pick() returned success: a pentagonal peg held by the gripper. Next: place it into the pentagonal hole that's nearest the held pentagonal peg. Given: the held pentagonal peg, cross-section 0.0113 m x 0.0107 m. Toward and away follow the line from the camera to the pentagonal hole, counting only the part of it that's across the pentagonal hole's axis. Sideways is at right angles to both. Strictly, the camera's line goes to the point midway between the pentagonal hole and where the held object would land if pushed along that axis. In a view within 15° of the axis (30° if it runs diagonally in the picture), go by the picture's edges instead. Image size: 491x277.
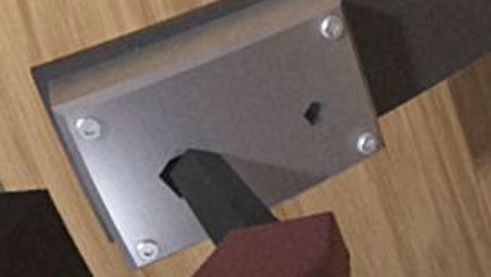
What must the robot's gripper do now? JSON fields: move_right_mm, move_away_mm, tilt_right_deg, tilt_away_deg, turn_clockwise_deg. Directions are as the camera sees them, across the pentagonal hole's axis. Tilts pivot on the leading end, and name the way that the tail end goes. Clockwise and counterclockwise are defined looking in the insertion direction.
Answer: {"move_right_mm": -1.9, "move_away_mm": -0.4, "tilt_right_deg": 1, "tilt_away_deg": -2, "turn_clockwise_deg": 0}
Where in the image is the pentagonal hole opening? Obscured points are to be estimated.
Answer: [187, 172]
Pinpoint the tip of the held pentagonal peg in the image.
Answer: [196, 169]
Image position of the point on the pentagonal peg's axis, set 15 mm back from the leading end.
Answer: [221, 203]
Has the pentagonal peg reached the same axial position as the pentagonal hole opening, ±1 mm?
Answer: Yes
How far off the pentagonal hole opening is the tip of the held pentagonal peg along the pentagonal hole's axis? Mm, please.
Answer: 0.3 mm
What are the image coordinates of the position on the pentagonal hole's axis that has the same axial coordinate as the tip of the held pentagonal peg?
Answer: [188, 173]
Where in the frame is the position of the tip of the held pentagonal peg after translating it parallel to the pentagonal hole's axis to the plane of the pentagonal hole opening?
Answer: [196, 169]
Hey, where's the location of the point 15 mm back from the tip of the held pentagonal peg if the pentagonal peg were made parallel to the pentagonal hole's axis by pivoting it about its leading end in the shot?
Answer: [220, 200]
